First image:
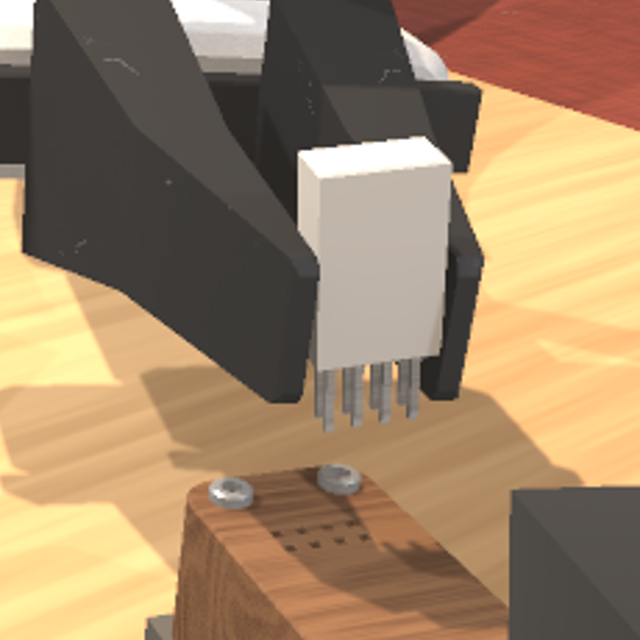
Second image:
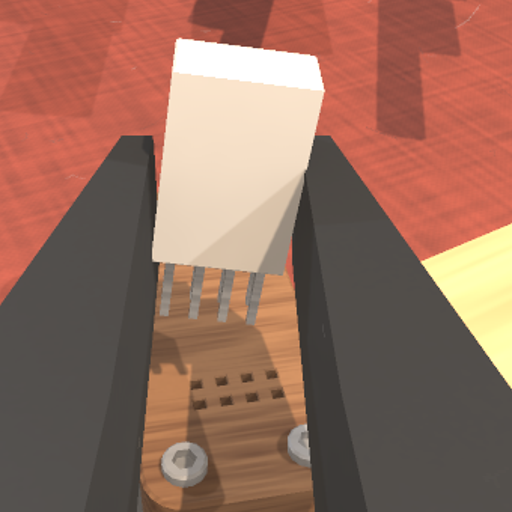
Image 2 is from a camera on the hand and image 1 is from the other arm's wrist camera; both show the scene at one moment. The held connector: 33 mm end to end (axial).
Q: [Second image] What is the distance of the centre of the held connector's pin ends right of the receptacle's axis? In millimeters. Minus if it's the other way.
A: -3.7
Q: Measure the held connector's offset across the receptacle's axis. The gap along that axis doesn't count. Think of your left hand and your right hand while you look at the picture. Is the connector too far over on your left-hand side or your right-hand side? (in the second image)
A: It's too far over on the left-hand side.
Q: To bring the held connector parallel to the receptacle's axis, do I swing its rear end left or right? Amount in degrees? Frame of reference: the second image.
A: left, 8°
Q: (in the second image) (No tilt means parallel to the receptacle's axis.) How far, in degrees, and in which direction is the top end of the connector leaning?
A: 8° to the right
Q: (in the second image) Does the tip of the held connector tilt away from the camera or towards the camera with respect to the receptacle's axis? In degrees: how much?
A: towards, 2°
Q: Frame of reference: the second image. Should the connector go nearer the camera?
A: No
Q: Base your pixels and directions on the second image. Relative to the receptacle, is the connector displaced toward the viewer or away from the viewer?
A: Toward the viewer
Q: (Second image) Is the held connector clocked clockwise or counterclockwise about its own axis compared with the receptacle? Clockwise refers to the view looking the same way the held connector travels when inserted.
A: clockwise
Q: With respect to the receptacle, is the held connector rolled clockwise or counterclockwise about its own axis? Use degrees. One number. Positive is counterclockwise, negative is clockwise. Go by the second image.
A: -10
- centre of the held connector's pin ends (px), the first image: (365, 416)
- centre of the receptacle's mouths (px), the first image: (321, 534)
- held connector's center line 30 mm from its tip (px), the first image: (373, 180)
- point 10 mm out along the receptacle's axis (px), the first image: (332, 463)
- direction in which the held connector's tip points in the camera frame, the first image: [0.02, 0.85, 0.52]
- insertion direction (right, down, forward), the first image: [-0.10, 0.88, 0.46]
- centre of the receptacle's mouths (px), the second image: (236, 388)
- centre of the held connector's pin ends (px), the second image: (207, 307)
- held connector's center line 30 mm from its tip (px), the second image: (243, 87)
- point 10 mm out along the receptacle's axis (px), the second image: (237, 335)
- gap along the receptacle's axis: 15.6 mm
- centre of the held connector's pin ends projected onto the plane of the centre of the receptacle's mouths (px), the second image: (209, 393)
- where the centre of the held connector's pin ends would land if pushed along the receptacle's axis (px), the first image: (347, 529)
